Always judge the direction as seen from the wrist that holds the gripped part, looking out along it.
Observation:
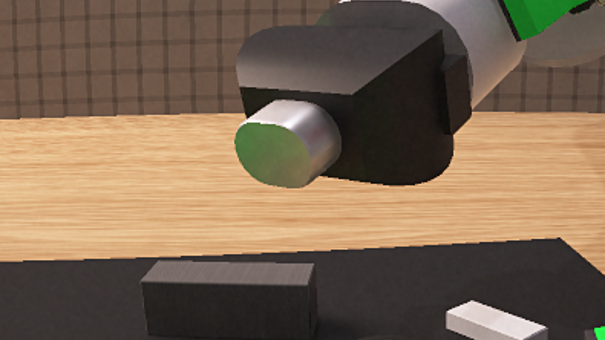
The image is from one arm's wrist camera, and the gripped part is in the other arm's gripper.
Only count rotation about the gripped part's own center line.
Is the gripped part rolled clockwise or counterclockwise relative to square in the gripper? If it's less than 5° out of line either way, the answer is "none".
Counterclockwise
